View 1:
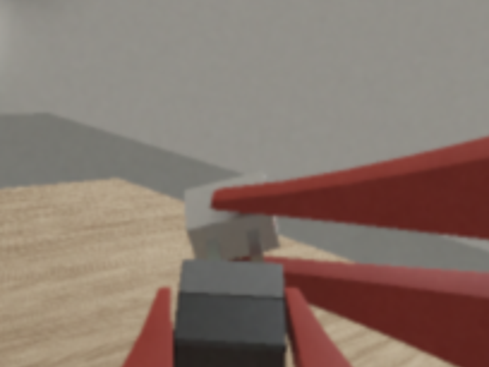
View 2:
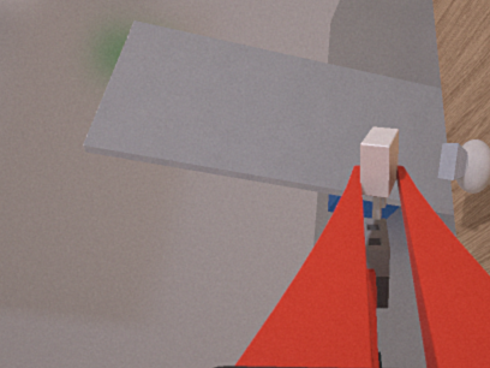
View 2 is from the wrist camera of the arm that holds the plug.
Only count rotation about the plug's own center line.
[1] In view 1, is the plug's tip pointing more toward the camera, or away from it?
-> Toward
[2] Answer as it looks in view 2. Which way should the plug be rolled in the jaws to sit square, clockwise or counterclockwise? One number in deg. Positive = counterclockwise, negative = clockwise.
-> 16
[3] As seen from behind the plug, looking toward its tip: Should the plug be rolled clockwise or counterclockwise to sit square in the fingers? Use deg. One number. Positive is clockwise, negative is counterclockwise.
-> -16
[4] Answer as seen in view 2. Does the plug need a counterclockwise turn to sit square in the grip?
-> Yes
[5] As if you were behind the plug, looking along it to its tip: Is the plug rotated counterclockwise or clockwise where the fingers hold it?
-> Clockwise
